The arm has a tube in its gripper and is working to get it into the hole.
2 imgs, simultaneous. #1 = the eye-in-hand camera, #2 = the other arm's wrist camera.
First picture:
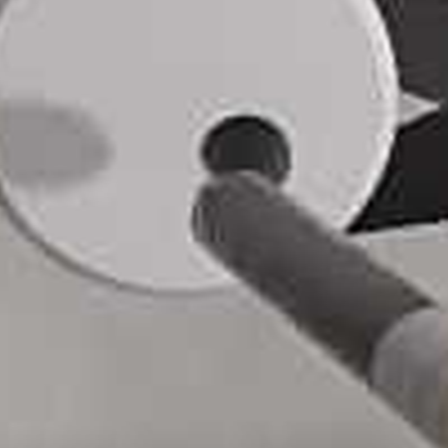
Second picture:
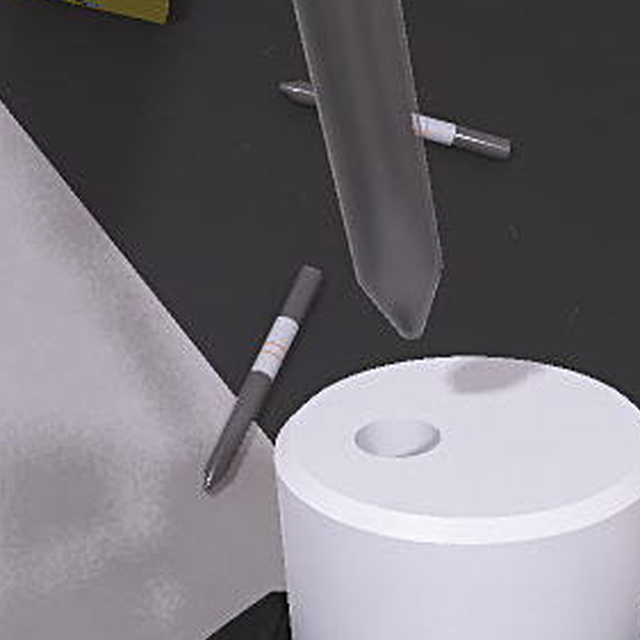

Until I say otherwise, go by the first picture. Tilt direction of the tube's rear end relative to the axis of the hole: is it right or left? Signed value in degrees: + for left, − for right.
-18
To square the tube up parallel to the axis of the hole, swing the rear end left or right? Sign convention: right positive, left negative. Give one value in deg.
-18
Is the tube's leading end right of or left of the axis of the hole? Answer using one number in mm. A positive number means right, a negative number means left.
-4.0
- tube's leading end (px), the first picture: [207, 192]
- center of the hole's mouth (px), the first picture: [245, 158]
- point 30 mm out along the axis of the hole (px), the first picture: [260, 256]
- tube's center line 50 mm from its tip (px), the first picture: [423, 361]
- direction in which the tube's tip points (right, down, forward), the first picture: [-0.53, -0.26, 0.81]
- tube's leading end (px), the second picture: [412, 332]
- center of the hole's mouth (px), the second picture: [397, 437]
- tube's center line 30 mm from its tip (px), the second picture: [358, 61]
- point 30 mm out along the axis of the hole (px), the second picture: [387, 156]
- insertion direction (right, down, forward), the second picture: [0.00, 0.87, 0.49]
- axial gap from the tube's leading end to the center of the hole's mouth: 10.6 mm
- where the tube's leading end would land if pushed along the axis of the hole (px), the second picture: [414, 422]
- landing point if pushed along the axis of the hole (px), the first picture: [204, 161]
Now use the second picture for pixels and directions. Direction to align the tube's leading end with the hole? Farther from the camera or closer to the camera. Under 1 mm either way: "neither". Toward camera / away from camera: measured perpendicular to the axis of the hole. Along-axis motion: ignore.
closer
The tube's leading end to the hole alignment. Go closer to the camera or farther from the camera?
closer
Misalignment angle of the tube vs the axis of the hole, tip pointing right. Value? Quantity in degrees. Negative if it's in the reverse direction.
8
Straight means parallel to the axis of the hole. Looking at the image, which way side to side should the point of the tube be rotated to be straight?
Left
